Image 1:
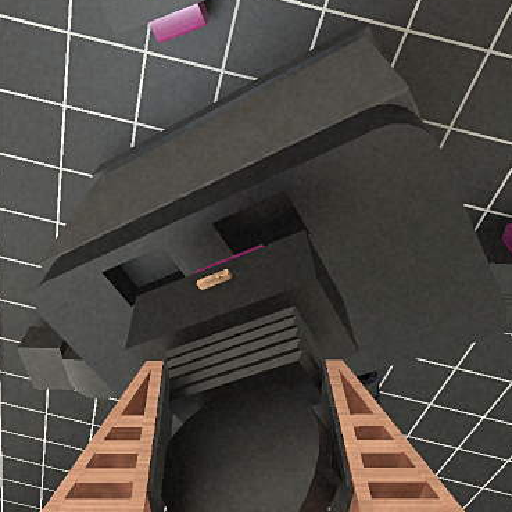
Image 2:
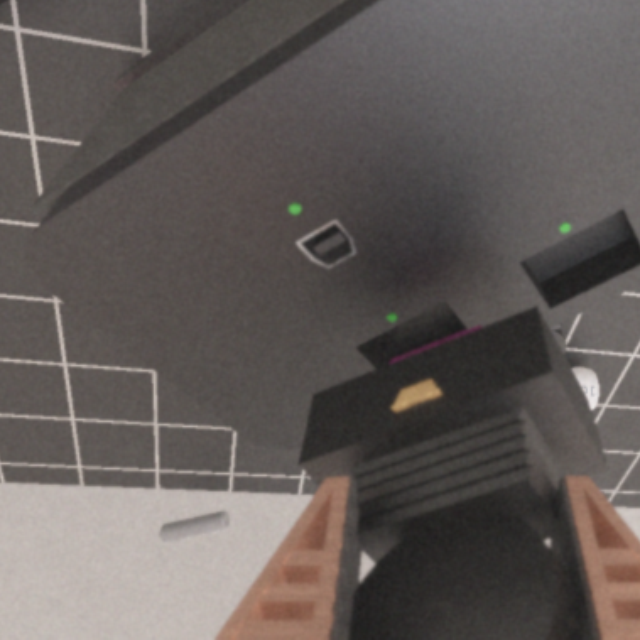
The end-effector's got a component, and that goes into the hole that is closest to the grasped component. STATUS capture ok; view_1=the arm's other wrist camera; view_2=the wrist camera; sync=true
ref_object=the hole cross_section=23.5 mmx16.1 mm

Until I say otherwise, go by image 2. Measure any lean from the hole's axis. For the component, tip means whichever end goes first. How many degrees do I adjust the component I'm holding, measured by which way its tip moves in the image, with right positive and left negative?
-5°
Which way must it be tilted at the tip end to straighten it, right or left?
left
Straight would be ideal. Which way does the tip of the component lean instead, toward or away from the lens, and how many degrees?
Away from the lens, 4°
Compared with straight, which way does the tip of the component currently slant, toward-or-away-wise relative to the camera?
Away from the camera
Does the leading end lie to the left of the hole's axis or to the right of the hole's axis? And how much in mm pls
right, 6.1 mm
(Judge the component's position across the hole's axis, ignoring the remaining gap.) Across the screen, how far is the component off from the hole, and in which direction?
6.1 mm to the right
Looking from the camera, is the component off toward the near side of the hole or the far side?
Near side
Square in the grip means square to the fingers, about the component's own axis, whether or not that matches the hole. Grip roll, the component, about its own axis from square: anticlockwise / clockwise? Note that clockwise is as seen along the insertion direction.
anticlockwise
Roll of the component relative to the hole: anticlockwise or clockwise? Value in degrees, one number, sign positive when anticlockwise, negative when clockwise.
-3
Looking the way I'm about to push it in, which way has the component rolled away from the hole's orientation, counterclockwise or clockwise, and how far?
Clockwise, 3°.
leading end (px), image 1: (238, 273)
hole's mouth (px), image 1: (260, 228)
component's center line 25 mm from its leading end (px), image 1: (242, 349)
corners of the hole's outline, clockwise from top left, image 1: (211, 223), (284, 190), (310, 234), (239, 262)
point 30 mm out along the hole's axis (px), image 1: (257, 302)
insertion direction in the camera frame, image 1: [0.11, -0.47, 0.87]
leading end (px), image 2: (449, 362)
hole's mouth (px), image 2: (418, 345)
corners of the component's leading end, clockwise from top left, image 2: (392, 359), (479, 324), (505, 366), (421, 397)
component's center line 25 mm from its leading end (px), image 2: (453, 465)
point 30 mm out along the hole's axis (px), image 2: (432, 460)
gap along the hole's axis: 12.2 mm
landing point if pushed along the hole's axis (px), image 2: (442, 322)
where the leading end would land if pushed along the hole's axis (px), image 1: (241, 246)
